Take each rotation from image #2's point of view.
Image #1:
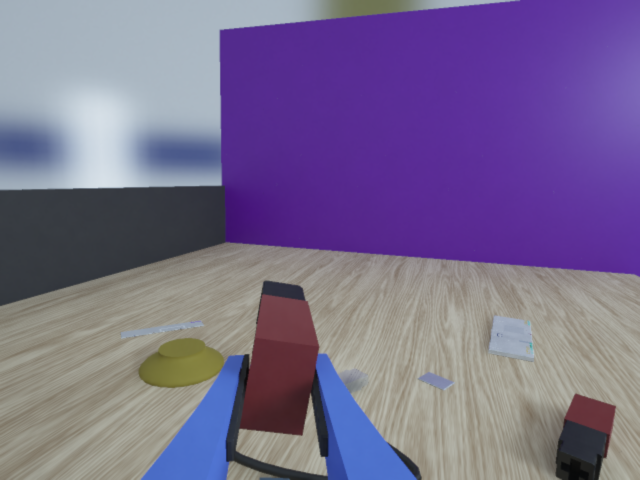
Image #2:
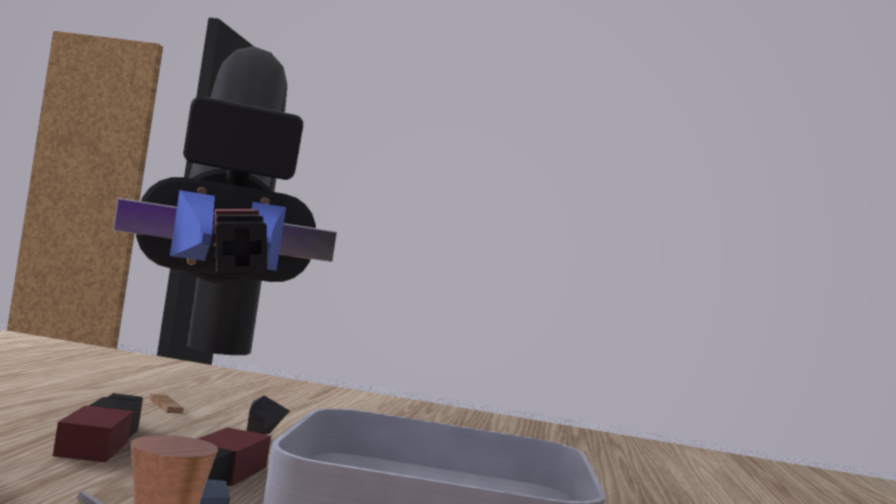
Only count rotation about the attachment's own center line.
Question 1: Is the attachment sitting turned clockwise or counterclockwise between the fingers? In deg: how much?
counterclockwise, 9 degrees
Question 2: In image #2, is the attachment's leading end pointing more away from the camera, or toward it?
toward
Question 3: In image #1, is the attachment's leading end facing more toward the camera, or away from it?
away
